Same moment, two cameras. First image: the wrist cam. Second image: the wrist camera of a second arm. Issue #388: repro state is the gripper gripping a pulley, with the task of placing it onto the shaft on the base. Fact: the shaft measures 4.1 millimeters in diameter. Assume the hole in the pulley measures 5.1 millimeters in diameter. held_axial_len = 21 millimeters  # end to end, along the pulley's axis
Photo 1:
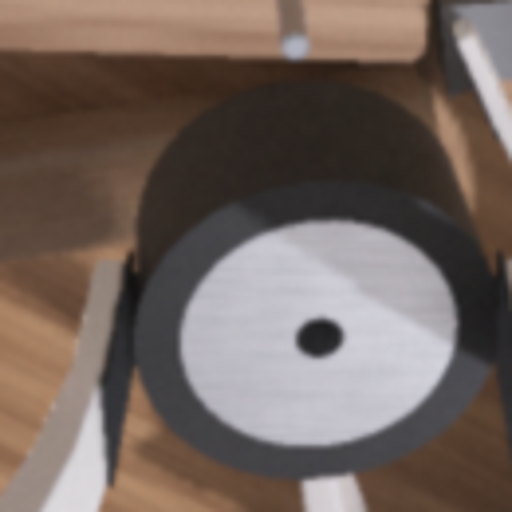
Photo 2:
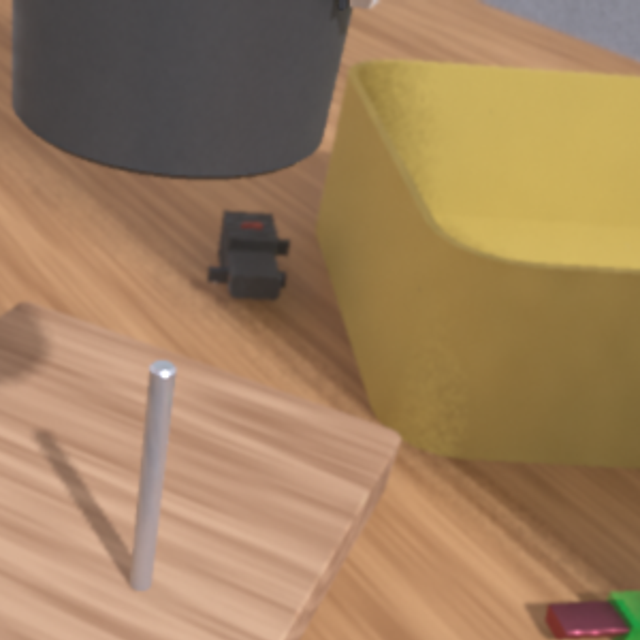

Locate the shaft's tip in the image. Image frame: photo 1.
(295, 48)
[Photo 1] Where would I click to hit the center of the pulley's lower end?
(300, 220)
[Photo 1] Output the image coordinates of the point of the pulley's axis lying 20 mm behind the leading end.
(318, 330)
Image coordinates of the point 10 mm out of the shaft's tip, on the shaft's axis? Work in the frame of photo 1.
(299, 83)
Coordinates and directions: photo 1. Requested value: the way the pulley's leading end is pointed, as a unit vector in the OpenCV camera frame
[-0.10, -0.40, 0.91]
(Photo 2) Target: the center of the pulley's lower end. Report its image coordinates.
(167, 117)
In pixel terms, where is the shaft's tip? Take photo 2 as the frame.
(163, 365)
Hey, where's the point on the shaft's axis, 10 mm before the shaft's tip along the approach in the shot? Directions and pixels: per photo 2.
(169, 306)
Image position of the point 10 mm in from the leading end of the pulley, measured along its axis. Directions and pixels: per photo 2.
(178, 28)
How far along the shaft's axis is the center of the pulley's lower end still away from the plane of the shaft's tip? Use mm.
37 mm
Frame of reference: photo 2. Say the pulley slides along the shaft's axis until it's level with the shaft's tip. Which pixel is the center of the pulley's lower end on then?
(145, 372)
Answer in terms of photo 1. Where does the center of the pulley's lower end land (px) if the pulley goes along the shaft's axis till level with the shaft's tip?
(284, 69)
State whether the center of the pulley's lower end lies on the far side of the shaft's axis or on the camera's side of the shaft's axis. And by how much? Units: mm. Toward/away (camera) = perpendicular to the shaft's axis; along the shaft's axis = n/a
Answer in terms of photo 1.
Far side, 3 mm
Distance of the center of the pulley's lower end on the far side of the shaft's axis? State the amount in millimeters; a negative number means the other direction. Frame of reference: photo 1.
+3
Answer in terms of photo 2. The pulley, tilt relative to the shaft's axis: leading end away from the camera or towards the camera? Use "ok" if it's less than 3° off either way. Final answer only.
ok
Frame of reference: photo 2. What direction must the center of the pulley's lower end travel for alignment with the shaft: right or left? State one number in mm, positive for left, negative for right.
-3
